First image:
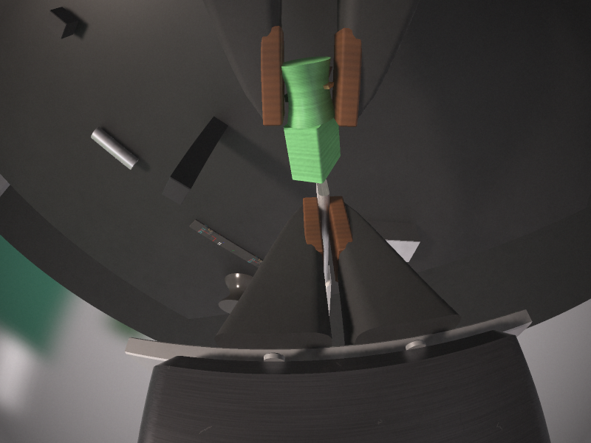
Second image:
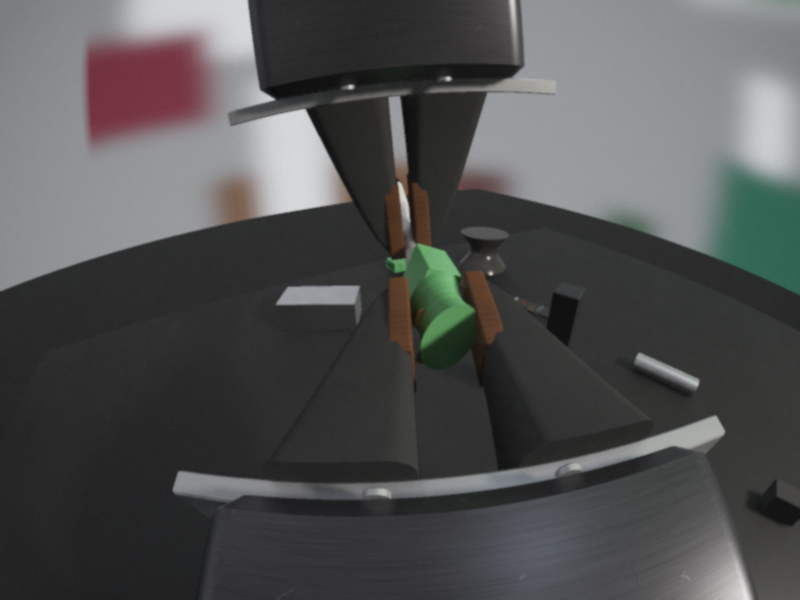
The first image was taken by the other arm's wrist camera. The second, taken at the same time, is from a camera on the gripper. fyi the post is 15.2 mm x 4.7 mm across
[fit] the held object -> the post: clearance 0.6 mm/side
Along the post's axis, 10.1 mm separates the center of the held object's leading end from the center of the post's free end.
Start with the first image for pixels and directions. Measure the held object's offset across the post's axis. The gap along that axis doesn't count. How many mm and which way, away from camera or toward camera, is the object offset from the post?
1.3 mm toward the camera.

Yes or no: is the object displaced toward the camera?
Yes

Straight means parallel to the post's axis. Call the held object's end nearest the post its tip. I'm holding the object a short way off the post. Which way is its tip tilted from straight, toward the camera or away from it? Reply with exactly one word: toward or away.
away

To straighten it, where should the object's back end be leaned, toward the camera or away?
It should be leaned away from the camera.

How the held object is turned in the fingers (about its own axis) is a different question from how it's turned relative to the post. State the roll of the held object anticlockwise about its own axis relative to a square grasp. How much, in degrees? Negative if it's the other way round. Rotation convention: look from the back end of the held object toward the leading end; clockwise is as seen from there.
-25

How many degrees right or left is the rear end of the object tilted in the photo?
4° left.

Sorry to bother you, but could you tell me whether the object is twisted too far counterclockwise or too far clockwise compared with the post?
Clockwise

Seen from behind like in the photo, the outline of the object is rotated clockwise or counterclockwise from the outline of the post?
clockwise
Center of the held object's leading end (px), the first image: (317, 167)
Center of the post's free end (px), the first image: (322, 186)
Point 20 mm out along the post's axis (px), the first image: (321, 143)
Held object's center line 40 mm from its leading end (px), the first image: (306, 68)
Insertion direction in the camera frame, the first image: [0.06, 0.78, 0.62]
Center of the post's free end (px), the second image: (412, 264)
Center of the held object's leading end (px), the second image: (420, 273)
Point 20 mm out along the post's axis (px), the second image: (419, 290)
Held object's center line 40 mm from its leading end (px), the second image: (447, 333)
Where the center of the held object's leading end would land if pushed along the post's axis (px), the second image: (417, 261)
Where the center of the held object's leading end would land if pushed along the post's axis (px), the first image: (318, 188)

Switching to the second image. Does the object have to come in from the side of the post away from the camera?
No

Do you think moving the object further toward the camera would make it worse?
Yes

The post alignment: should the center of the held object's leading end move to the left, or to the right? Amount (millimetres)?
Left, 2.1 mm

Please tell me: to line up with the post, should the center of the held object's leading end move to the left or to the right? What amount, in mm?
Left, 2.1 mm

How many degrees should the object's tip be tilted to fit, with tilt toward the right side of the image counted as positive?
5°

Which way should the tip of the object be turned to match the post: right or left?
Right
